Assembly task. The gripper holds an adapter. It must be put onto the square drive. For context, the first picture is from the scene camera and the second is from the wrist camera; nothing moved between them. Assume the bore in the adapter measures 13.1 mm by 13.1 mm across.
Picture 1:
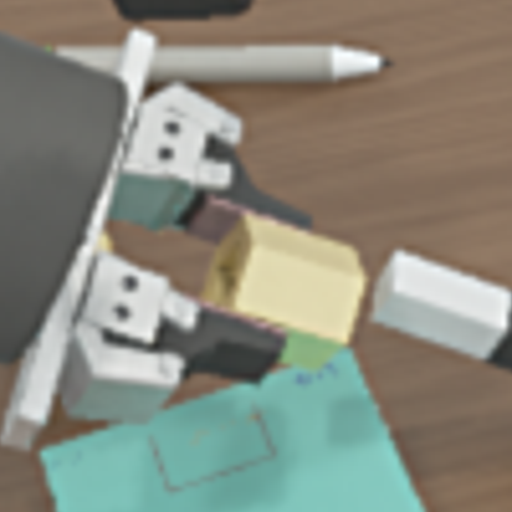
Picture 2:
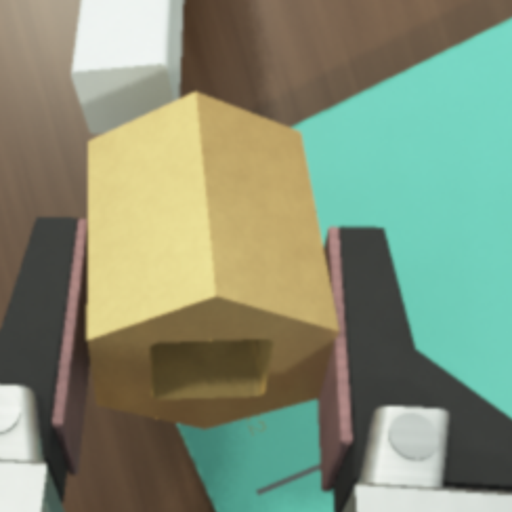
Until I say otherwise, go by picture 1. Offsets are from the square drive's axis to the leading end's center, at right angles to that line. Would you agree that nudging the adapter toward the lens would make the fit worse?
Yes
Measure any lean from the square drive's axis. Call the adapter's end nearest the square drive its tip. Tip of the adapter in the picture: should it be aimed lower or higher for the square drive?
lower
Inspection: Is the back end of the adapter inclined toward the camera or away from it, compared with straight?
The back end is inclined 6° toward the camera.
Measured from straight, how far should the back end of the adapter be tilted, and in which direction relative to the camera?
6°, away from the camera
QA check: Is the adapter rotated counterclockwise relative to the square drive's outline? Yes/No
No
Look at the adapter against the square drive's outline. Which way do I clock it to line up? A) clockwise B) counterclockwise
B
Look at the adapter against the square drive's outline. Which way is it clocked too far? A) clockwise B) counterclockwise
A
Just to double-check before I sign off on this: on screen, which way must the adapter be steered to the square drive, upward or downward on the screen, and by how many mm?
Upward, 9.3 mm
